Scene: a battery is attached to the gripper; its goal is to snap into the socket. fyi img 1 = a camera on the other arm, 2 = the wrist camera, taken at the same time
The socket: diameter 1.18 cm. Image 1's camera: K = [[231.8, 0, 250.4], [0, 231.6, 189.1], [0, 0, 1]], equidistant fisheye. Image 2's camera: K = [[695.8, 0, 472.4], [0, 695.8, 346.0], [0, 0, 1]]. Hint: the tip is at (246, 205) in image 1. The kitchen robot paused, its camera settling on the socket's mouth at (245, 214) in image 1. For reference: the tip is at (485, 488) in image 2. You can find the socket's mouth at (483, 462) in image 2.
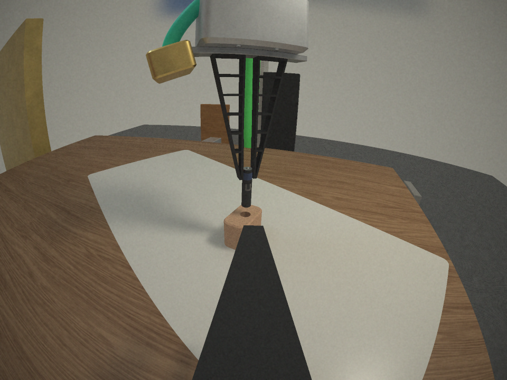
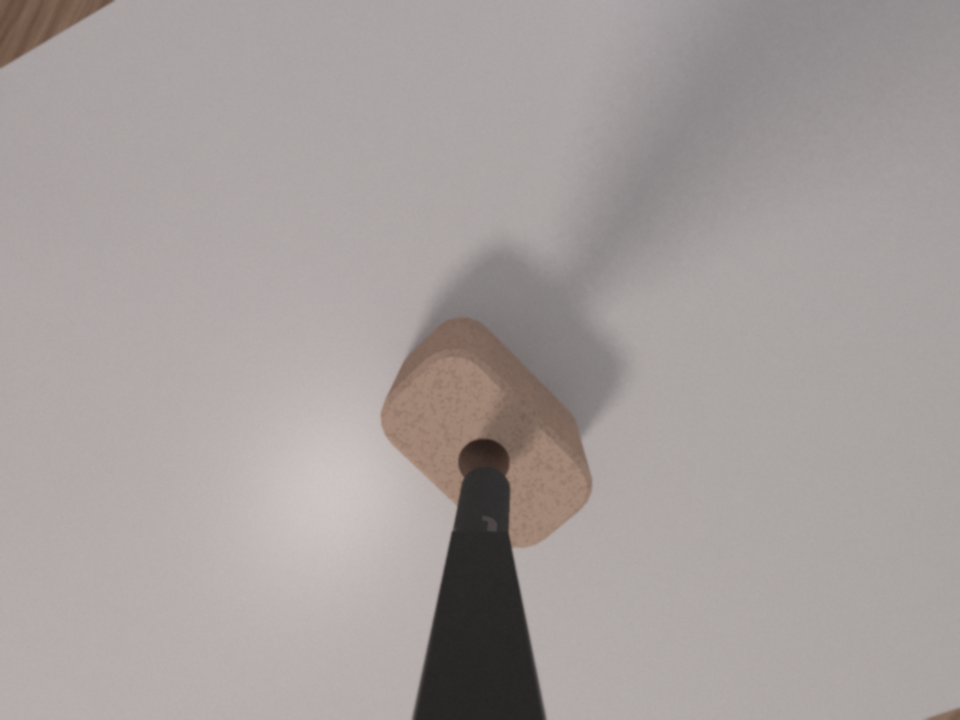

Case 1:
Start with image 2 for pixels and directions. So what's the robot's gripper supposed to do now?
Move the battery 1 mm left and 1 mm to the near side. Then push it straight in.
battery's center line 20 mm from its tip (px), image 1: (246, 189)
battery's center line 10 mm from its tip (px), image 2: (483, 512)
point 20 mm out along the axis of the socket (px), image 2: (481, 505)
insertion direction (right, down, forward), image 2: [0.04, -0.26, 0.96]
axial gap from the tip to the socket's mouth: 11 mm
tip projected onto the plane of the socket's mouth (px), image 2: (486, 466)
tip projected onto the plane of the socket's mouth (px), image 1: (245, 213)

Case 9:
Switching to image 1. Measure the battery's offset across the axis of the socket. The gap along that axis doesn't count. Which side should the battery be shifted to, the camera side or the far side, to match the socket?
The camera side, 1 mm.
